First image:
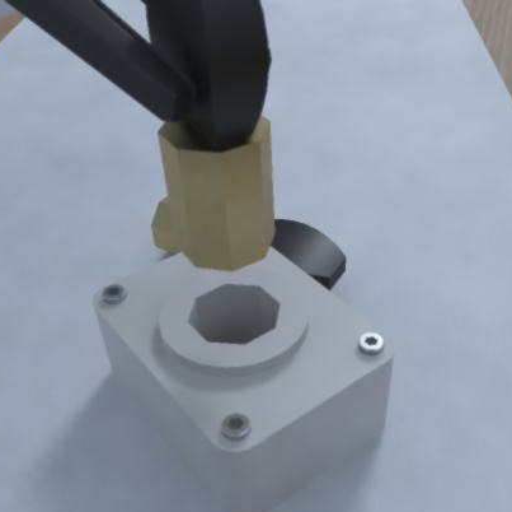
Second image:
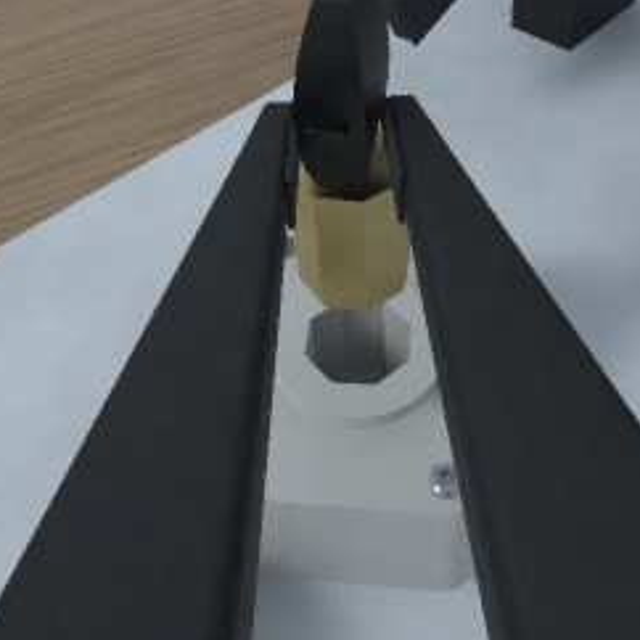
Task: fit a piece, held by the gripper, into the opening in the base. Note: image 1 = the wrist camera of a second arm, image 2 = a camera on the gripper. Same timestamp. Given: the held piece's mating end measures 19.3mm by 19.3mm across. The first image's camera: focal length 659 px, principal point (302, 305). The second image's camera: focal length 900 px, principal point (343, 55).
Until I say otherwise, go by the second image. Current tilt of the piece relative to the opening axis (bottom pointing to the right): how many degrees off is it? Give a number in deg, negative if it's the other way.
0
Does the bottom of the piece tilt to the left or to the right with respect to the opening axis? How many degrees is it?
0°
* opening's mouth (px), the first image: (234, 312)
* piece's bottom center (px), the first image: (226, 243)
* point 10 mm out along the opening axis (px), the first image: (231, 278)
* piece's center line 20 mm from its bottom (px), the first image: (217, 157)
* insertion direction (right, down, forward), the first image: [0.01, 0.75, 0.66]
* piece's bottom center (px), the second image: (355, 270)
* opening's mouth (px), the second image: (358, 339)
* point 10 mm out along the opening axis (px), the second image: (356, 304)
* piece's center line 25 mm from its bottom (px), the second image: (349, 166)
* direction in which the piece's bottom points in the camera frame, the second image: [0.05, 0.83, 0.56]
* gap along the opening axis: 19.6 mm
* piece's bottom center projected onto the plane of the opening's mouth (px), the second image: (359, 340)
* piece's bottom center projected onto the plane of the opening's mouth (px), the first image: (233, 312)
